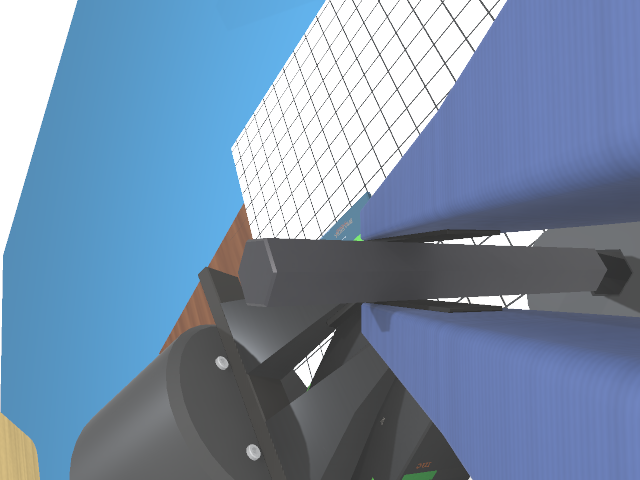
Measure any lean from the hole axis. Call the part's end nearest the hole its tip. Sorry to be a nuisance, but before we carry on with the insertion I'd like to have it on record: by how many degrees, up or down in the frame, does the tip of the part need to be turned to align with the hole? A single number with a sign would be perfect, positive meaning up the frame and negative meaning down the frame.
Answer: -6°
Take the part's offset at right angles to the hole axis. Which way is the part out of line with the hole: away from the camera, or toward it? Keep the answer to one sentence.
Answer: It is out of line away from the camera.
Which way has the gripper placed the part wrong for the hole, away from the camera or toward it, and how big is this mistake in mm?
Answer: Away from the camera, 1 mm.
